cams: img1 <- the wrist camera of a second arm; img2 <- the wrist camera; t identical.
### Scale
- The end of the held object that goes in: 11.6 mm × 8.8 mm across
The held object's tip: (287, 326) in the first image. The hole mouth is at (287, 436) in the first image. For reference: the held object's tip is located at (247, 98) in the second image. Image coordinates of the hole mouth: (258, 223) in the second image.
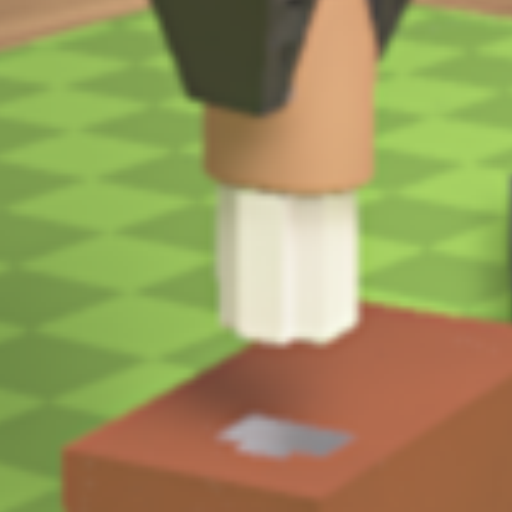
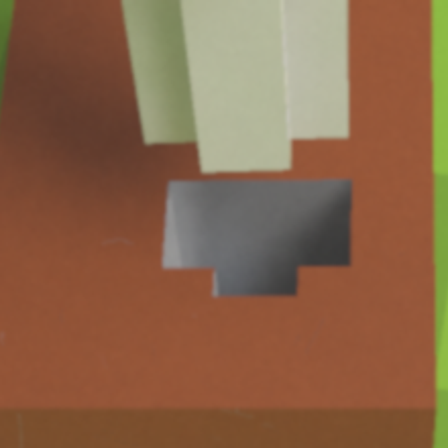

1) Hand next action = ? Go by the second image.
It's lined up and straight, so slide it straight in.

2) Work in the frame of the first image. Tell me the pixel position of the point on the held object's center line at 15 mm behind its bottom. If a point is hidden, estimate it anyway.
(287, 177)

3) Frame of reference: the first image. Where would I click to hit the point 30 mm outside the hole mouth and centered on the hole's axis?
(288, 141)

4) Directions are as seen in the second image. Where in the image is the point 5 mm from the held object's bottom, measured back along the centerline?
(242, 35)

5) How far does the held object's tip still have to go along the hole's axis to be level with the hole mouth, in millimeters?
11 mm

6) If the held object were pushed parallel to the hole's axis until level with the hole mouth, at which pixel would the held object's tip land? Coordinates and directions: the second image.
(257, 223)

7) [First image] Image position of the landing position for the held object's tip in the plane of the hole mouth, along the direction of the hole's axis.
(287, 436)
